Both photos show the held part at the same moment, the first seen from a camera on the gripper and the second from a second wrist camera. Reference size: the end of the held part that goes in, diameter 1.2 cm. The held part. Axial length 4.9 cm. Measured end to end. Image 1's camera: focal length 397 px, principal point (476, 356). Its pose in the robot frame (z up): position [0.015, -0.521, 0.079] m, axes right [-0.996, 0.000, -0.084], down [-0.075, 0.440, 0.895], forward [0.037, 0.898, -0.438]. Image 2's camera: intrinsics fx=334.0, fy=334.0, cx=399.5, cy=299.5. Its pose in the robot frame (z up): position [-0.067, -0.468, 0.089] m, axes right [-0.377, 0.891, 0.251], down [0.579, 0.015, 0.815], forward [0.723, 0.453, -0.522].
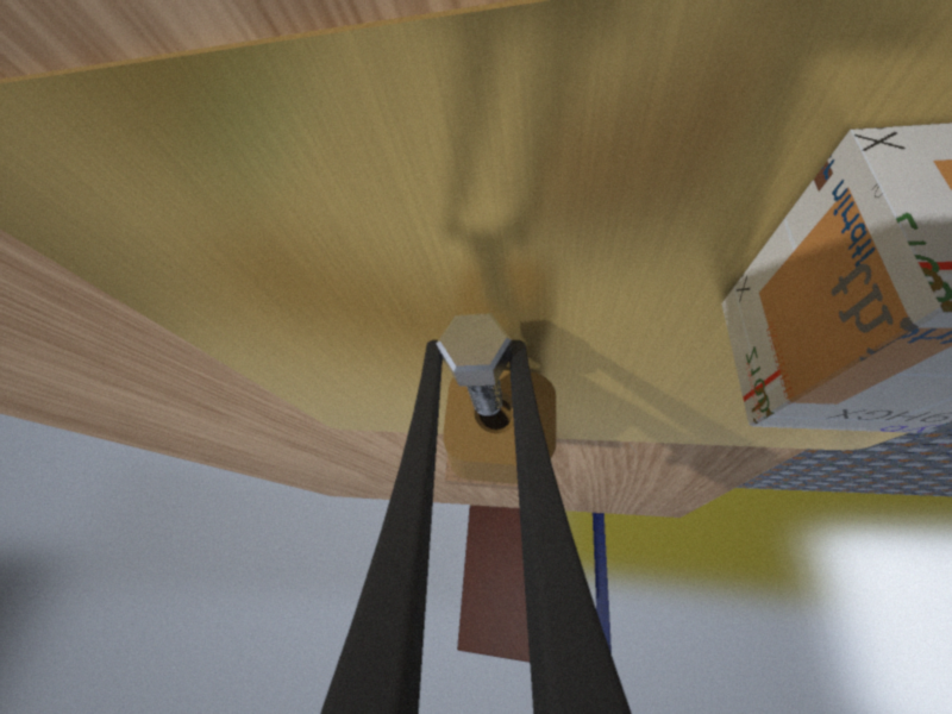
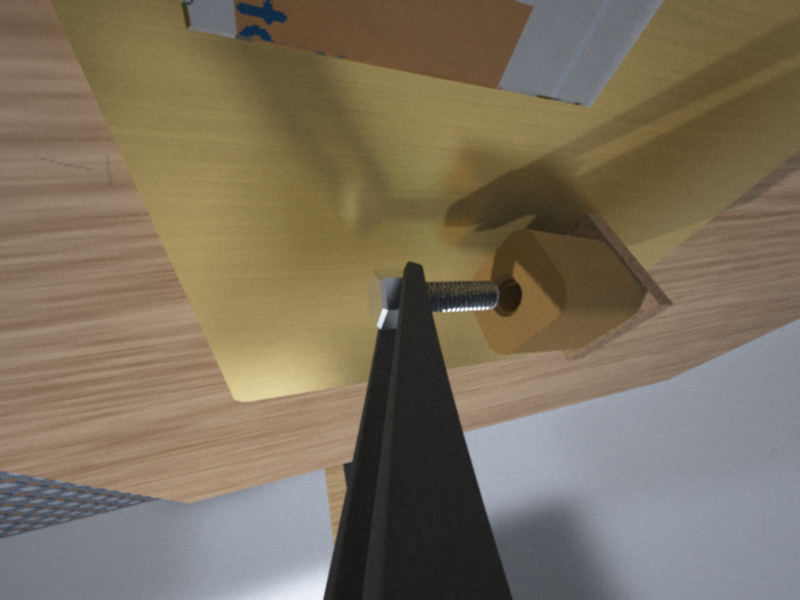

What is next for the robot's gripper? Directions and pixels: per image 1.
Swing the held part's back end 7 degrees right, pivoting on its leading end. Shift the held part 4 mm right and 3 mm to the near side. Then guide it straight in.
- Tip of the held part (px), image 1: (487, 401)
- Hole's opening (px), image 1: (496, 411)
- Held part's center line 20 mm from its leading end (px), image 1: (482, 381)
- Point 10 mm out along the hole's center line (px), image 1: (497, 403)
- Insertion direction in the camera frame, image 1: [0.00, 0.44, 0.90]
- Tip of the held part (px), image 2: (490, 294)
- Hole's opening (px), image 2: (505, 295)
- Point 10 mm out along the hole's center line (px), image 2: (485, 294)
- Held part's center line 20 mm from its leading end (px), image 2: (447, 296)
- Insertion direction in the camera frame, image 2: [0.89, 0.02, 0.45]
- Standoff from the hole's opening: 3 mm
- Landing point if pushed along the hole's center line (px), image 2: (497, 295)
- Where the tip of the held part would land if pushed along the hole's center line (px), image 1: (487, 404)
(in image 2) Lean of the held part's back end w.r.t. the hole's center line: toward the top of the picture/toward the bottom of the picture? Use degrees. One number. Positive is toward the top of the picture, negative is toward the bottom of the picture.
-3
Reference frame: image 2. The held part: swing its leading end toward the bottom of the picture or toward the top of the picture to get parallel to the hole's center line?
Down
